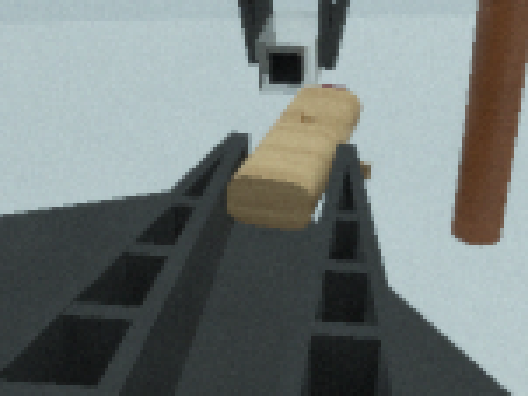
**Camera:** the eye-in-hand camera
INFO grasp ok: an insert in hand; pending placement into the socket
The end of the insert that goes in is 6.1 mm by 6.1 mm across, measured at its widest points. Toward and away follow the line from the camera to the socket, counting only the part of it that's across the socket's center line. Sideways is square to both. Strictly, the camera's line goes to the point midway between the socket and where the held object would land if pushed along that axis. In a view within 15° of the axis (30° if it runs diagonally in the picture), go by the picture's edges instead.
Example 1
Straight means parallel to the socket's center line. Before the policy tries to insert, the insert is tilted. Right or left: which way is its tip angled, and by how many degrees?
Right, 6 degrees

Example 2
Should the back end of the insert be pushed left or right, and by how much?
Right, 6°

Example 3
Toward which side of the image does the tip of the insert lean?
Right

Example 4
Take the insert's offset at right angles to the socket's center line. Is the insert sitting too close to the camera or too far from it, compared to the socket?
Too far

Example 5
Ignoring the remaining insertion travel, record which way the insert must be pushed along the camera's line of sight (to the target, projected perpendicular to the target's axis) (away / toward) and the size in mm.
Toward, 2 mm

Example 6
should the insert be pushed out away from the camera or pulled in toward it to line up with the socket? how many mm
pulled in toward the camera, 2 mm

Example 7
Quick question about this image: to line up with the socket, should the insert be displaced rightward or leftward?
It should be displaced leftward.

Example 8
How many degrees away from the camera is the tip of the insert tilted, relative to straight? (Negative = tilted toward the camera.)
2°

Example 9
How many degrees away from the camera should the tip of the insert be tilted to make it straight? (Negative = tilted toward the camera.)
-2°

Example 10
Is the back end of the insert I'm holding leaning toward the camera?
Yes.
